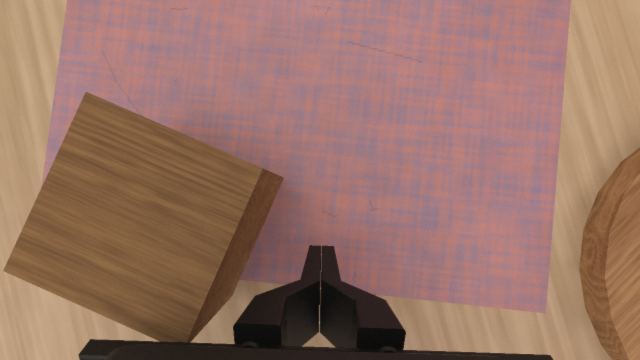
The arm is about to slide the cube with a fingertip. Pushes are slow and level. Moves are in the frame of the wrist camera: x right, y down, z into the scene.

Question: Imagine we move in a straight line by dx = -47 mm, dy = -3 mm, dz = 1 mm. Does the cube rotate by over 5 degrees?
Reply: Yes
